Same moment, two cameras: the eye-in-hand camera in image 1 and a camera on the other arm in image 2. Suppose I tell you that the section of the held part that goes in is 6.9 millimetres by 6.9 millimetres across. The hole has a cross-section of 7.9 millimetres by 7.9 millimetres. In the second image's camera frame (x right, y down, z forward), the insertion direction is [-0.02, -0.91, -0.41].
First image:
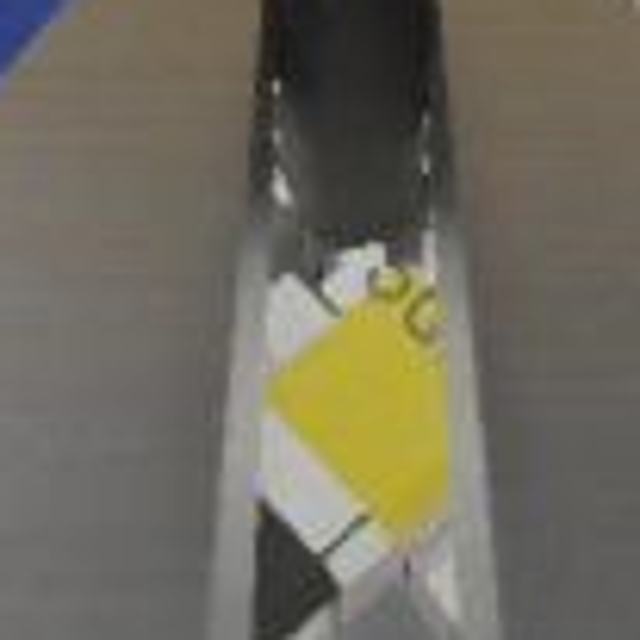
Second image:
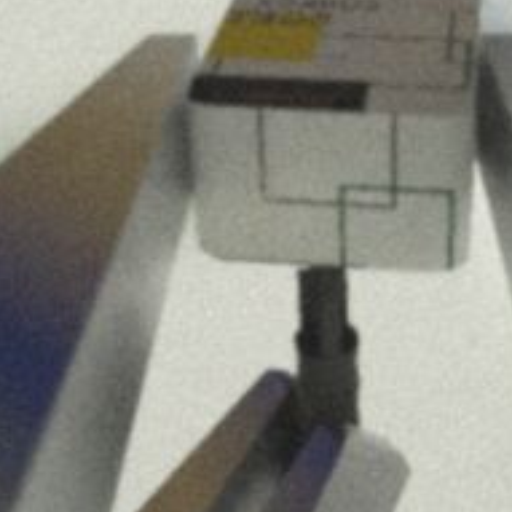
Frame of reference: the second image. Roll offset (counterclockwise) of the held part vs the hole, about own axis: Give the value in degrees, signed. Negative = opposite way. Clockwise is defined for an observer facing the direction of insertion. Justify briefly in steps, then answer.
Across its leading end, its midline runs from (300, 282) to (349, 276)
Matched to the hole, that would run from (300, 277) to (349, 281)
So it's rolled about 19° clockwise
Answer: -19
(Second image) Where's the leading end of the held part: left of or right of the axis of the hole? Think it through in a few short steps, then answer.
Leading end at (325, 279), hole at (369, 192)
Gap along the axis ≈ 16.0 mm
Pushed straight in, it lands at (322, 181)
Its miss has a component of 46.9 px left
Scale that way ≈ 7.53 px/mm
Offset = 46.9 / 7.53 = 6.2 mm
Answer: Left
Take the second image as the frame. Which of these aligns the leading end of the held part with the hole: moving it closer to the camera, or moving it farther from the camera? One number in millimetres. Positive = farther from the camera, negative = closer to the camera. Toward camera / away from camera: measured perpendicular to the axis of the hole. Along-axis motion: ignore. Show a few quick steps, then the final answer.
The second image: leading end at (325, 279), hole at (369, 192)
The first image: leading end at (351, 230), hole at (262, 261)
Let g be the gap along the axis, d the offset away from the second image's camera, and s the offset to the right in the second image
s ≈ -6.2 mm
In the second image it looks 11.9 mm out along the axis: 0.84 g - 0.54 d - 0.01 s = 11.9
In the first image it looks 5.6 mm across the axis (right is positive): 0.87 d - 0.49 s = 5.6
Solving: g = 16.0 mm, d = 2.9 mm
Answer: -2.9
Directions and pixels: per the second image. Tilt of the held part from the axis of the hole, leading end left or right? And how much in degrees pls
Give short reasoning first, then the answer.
Leading end at (325, 279)
20 mm back along its center line: (328, 391)
If it were straight, that would be at (328, 392)
The difference has a component of 0.0 px right
At about 6.86 px/mm, that's 0.0 / 6.86 = 0.0 mm
Its tail end leans asin(0.0 / 20) = 0° that way
Answer: 0°
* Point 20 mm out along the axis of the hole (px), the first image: (252, 155)
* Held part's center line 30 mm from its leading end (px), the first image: (350, 39)
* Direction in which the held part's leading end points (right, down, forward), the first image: [0.00, 0.44, 0.90]
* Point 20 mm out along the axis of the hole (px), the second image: (370, 315)
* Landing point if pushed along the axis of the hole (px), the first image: (351, 309)
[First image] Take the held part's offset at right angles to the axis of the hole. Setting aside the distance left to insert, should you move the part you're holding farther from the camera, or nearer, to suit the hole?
Farther
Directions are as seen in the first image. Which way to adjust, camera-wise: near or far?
Far.
